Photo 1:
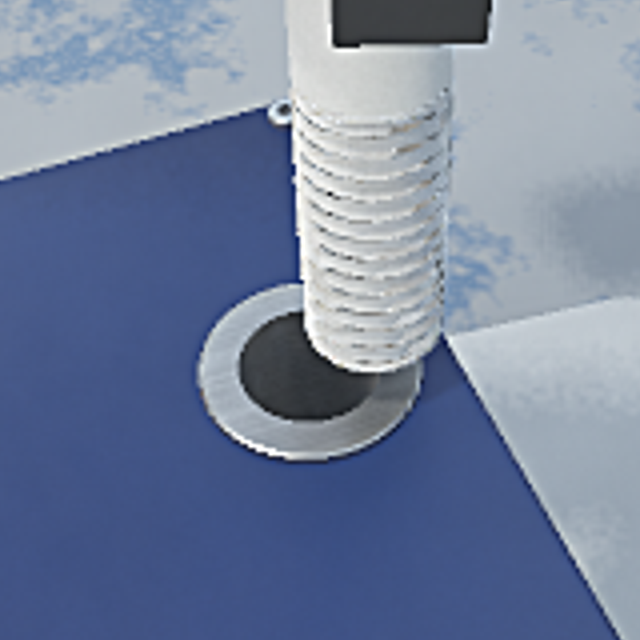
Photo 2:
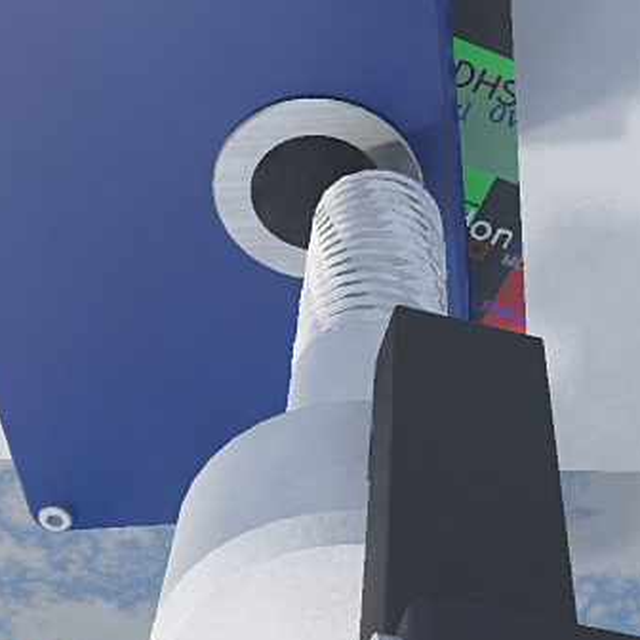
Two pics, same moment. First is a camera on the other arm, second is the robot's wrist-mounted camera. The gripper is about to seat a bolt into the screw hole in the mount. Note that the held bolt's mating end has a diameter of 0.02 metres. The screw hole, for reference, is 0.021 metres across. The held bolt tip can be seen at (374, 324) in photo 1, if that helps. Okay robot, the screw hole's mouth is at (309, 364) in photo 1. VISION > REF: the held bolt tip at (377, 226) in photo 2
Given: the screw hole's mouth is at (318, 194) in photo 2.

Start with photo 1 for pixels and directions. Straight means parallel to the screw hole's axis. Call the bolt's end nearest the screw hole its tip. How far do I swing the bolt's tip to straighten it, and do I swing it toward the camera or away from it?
4.8°, away from the camera
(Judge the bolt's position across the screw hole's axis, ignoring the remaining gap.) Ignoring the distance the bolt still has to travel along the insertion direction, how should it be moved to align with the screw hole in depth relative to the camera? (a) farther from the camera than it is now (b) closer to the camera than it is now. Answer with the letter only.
b
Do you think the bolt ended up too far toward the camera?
No
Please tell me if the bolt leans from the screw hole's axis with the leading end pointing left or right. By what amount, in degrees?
0.5 degrees right
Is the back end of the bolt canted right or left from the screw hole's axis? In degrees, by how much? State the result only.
0.5 degrees left
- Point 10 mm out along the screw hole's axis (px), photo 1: (307, 320)
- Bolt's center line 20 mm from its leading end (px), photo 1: (373, 217)
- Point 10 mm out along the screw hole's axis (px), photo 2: (313, 229)
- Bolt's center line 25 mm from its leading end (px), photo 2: (374, 313)
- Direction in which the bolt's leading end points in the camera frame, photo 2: [-0.02, -0.45, 0.89]
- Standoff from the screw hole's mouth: 0.0070 m
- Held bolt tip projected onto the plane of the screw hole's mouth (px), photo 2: (379, 201)
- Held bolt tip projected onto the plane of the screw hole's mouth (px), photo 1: (373, 355)
